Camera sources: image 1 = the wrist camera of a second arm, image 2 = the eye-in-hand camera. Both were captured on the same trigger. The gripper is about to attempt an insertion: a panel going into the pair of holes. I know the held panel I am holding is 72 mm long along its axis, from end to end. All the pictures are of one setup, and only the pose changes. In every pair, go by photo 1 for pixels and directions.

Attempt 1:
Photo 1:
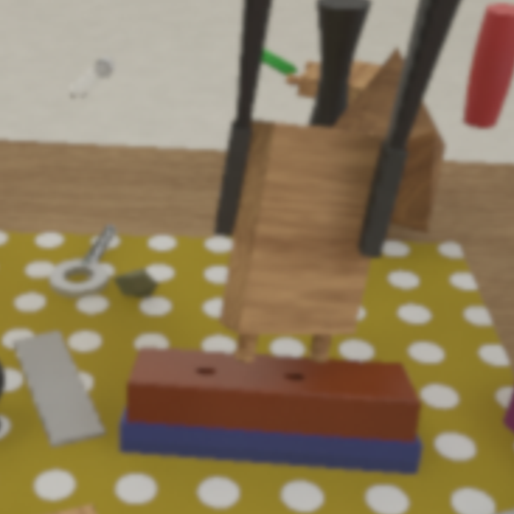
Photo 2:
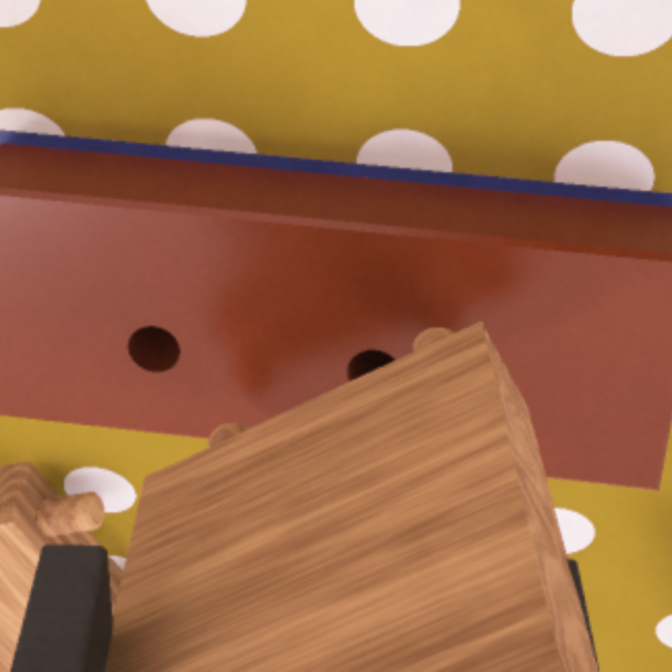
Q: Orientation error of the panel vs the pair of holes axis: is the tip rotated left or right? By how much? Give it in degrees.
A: 6 deg left
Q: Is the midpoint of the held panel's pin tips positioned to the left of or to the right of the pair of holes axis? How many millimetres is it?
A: 9.7 mm right
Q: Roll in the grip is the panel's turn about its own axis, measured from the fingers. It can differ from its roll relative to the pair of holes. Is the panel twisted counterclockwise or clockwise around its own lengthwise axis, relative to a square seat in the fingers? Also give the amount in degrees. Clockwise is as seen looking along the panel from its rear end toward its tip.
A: 29 deg counterclockwise
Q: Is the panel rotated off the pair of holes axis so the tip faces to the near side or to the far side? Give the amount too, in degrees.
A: 4 deg to the near side
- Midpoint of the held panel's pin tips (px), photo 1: (281, 360)
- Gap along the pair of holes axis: 5.6 mm

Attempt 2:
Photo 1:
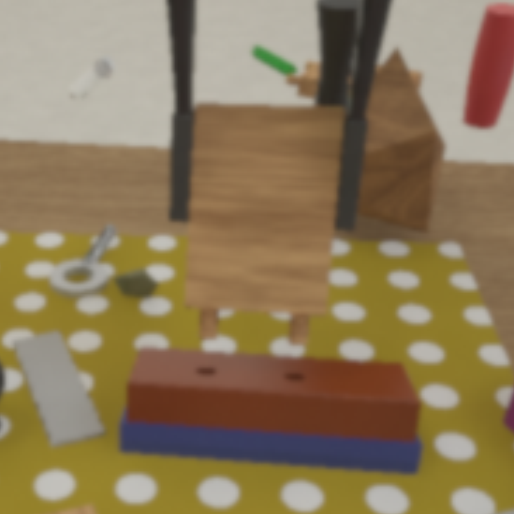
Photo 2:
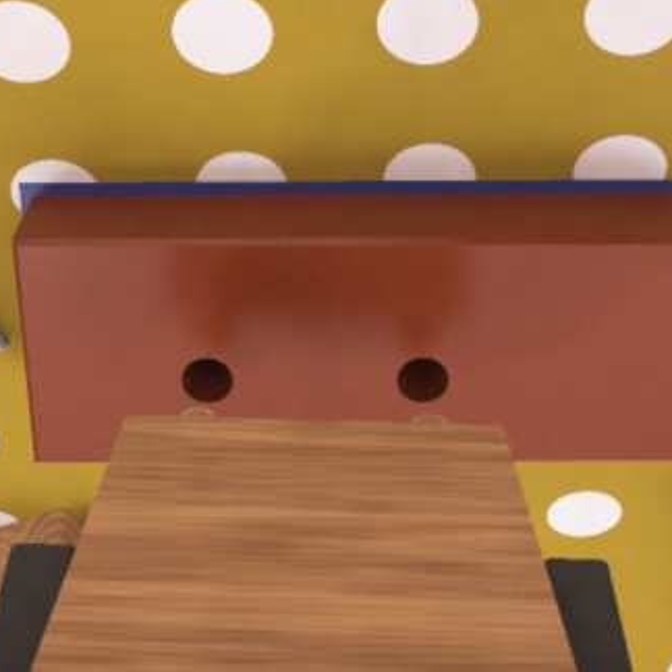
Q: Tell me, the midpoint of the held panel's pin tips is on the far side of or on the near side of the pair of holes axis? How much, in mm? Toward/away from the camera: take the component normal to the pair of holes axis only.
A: 0.2 mm to the near side
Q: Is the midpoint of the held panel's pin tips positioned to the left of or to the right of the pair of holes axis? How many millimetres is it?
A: 0.0 mm
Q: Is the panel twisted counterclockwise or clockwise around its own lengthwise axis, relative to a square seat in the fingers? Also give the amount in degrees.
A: 0 deg
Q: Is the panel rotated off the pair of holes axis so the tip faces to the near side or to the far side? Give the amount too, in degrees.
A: 10 deg to the near side
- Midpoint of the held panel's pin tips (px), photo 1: (252, 341)
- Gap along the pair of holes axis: 11.2 mm

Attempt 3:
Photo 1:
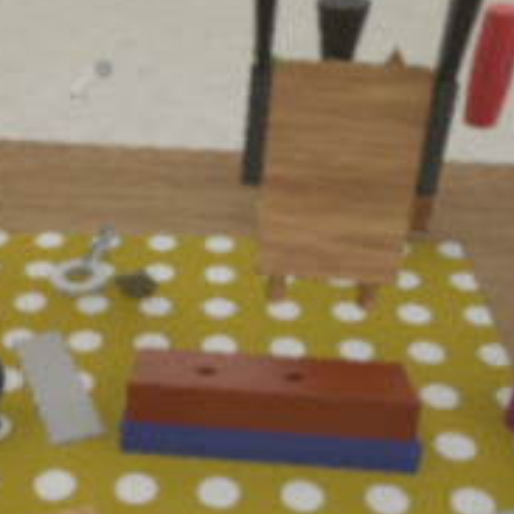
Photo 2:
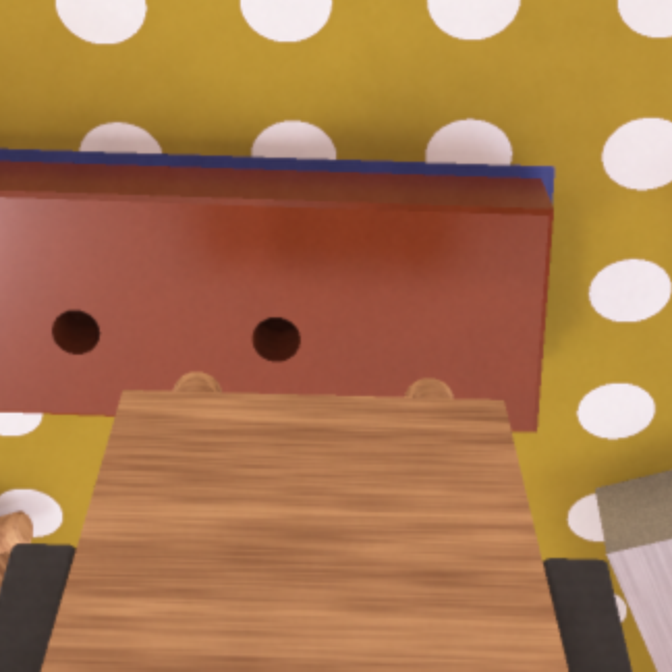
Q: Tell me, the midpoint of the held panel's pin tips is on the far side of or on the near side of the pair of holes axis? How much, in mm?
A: 5.0 mm to the far side
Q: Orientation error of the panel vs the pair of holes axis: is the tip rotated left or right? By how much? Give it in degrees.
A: 1 deg left
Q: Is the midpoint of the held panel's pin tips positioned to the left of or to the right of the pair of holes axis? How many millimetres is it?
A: 19.9 mm right
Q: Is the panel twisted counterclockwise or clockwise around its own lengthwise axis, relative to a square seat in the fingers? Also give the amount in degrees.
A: 0 deg
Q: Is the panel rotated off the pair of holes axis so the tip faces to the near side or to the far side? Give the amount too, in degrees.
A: 3 deg to the far side
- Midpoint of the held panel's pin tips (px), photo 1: (319, 305)
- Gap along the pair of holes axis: 23.4 mm

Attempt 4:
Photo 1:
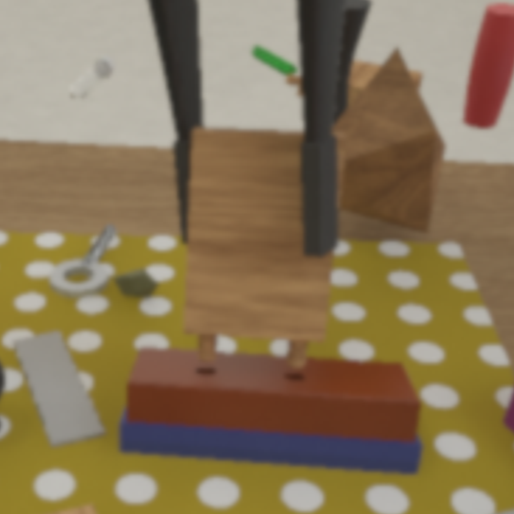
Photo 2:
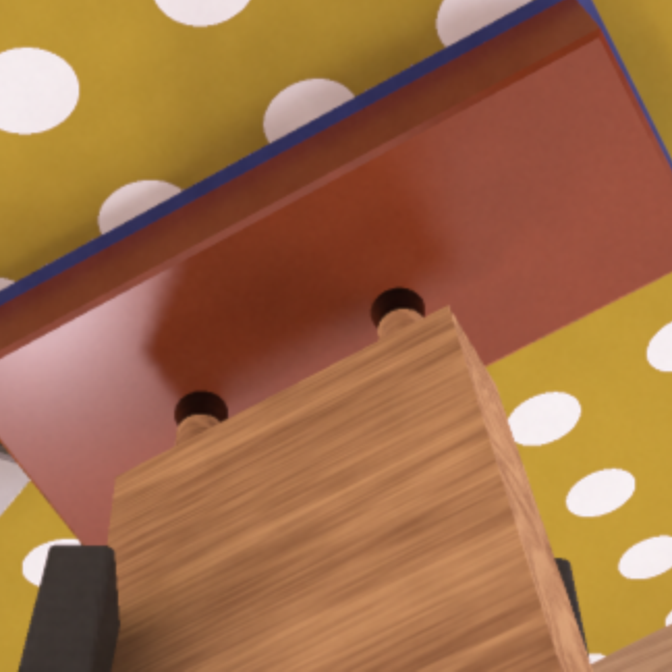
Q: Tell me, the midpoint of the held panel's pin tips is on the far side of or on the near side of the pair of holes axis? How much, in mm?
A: 0.0 mm
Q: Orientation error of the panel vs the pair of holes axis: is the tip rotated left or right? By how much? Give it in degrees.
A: 0 deg
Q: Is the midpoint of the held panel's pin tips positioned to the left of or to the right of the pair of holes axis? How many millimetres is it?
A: 0.0 mm
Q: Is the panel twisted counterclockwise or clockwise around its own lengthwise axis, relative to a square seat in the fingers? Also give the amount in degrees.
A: 31 deg counterclockwise
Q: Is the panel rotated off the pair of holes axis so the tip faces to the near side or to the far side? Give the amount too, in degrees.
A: 0 deg
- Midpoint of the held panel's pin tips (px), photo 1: (250, 362)
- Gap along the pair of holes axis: 4.0 mm

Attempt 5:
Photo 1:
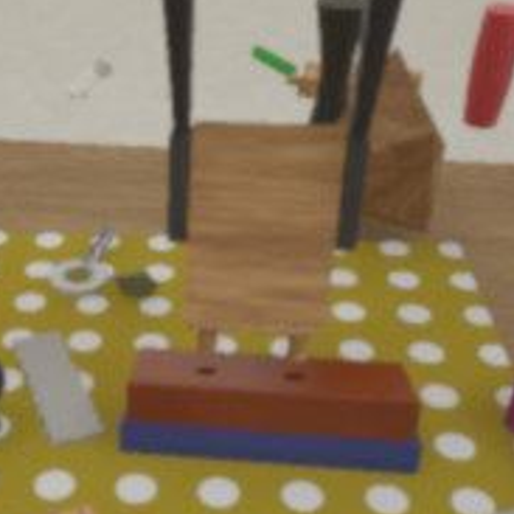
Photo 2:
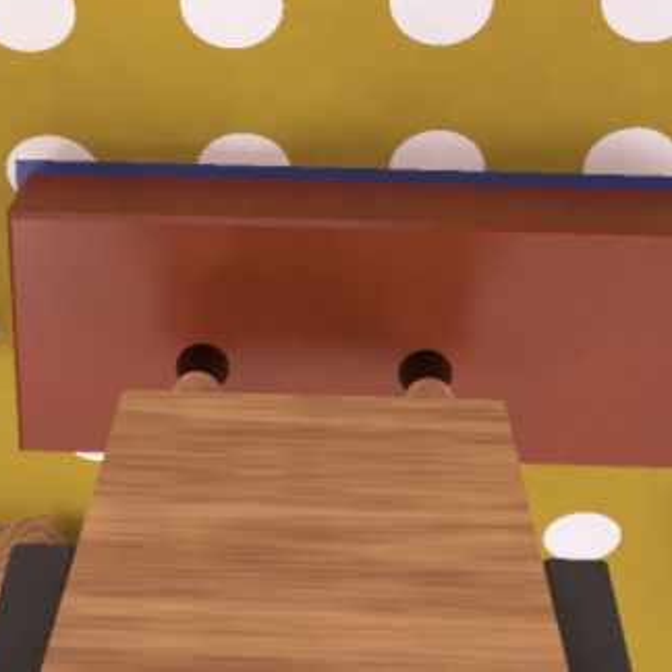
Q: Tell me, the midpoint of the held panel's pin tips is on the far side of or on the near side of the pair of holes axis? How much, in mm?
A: 0.0 mm
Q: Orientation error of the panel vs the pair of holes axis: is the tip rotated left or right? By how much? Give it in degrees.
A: 0 deg
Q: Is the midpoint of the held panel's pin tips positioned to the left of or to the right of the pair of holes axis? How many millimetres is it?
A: 0.0 mm
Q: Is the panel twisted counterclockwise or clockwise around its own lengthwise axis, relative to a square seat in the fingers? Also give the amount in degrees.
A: 0 deg
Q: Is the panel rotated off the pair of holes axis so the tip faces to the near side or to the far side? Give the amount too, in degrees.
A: 0 deg
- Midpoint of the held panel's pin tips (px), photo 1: (251, 356)
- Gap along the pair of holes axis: 5.9 mm
